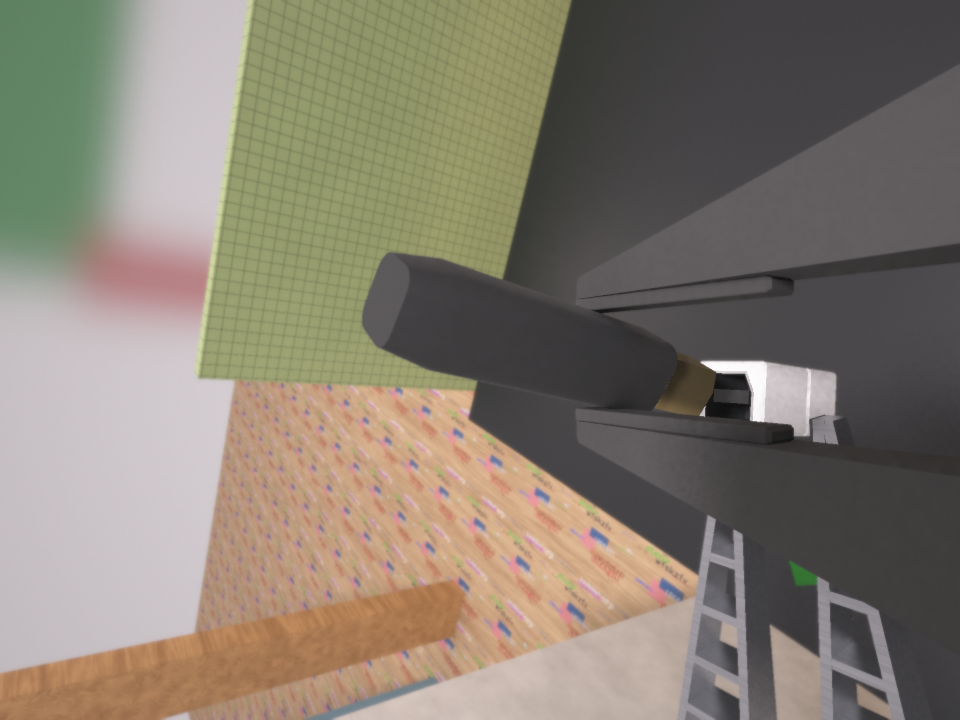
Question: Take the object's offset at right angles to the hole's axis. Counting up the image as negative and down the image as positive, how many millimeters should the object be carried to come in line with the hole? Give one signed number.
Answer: +1.2 mm

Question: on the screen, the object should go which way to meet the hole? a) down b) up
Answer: a

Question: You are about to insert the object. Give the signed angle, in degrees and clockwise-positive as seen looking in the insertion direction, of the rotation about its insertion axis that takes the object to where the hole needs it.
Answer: -26°

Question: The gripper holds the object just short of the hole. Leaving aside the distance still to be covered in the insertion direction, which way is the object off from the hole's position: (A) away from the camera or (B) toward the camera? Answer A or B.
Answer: B

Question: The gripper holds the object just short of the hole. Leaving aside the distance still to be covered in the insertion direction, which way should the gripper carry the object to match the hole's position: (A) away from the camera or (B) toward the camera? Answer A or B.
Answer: A

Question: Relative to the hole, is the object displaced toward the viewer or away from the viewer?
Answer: Toward the viewer

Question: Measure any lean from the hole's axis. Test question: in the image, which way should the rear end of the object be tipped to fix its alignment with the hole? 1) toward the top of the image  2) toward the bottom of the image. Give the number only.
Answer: 2

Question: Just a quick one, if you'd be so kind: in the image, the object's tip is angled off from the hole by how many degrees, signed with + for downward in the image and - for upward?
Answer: +6°

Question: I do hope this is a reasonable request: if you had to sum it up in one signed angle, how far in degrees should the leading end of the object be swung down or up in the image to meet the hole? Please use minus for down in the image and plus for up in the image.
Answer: +6°
